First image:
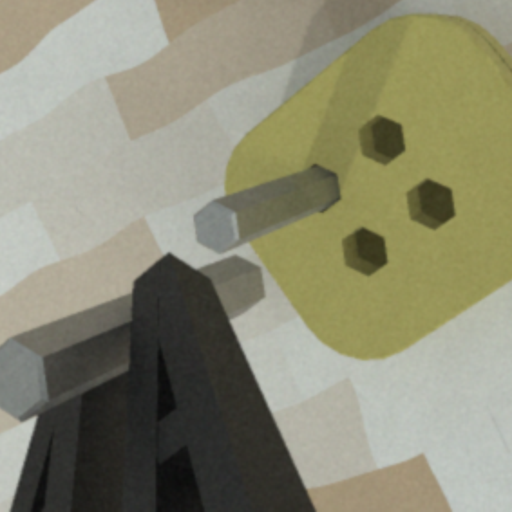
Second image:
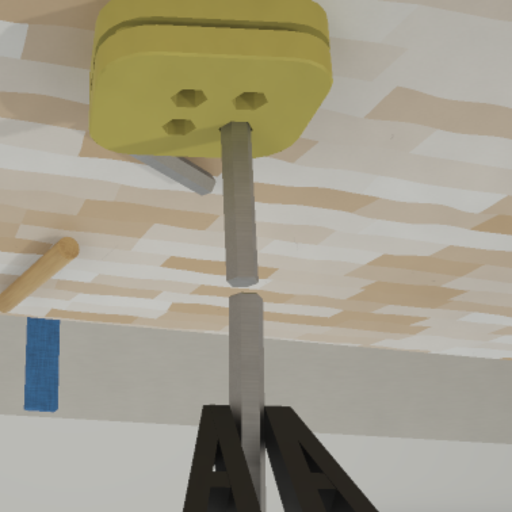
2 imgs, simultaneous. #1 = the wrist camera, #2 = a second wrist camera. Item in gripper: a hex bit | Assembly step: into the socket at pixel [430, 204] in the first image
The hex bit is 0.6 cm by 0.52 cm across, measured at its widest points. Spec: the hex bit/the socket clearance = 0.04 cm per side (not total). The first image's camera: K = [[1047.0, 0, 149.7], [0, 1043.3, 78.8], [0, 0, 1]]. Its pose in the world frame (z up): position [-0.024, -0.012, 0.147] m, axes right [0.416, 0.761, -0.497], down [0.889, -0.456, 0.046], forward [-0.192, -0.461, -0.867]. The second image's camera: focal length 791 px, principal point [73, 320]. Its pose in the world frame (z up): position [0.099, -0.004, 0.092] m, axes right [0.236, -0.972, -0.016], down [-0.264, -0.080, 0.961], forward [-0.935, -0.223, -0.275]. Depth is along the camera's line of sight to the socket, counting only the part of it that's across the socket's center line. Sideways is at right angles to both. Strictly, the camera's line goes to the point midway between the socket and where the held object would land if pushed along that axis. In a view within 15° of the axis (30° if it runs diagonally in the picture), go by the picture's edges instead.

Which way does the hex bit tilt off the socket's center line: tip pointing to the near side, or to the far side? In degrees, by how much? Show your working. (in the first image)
Tip at [241, 283]
30 mm back along its center line: [82, 351]
If it were straight, that would be at [80, 365]
The difference has a component of 7.8 px to the near side
At about 10.28 px/mm, that's 7.8 / 10.28 = 0.8 mm
Its back end leans asin(0.8 / 30) = 2° that way, so its tip points to the far side
Answer: Far side, 2 degrees

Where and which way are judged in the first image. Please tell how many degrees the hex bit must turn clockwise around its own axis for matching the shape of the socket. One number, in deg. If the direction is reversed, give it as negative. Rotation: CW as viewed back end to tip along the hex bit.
2

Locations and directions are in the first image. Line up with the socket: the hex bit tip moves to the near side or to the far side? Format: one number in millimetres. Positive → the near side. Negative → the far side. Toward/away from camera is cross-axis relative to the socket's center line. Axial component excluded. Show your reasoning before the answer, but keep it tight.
The first image: tip at [241, 283], socket at [430, 204]
The second image: tip at [245, 296], socket at [189, 98]
Let g be the gap along the axis, d the offset away from the first image's camera, and s the offset downward in the first image
s ≈ -2.1 mm
In the first image it looks 20.6 mm out along the axis: 0.3 g + 0.95 d + 0.02 s = 20.6
In the second image it looks 34.0 mm out along the axis: 0.85 g + 0.17 d - 0.49 s = 34.0
Solving: g = 36.8 mm, d = 10.1 mm
Answer: 10.1

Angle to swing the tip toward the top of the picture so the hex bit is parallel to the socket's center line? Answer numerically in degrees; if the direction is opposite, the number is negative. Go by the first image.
2

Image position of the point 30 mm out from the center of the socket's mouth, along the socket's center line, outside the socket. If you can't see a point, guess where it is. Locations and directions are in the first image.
[353, 247]

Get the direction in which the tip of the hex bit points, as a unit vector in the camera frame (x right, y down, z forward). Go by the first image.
[0.49, -0.01, 0.87]

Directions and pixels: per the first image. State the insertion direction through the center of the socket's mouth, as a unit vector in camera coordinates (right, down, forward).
[0.50, -0.05, 0.87]

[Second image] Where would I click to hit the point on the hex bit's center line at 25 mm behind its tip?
[247, 439]

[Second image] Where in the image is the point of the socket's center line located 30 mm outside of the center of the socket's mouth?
[193, 252]

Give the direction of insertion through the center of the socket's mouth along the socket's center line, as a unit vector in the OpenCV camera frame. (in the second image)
[0.02, -0.96, 0.28]

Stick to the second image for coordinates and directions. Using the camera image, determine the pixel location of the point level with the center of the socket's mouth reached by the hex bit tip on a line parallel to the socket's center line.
[237, 110]

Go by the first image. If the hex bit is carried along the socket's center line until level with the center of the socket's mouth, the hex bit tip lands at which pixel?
[357, 224]

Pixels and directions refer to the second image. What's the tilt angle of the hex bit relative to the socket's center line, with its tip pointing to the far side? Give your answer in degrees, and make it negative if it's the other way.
-1
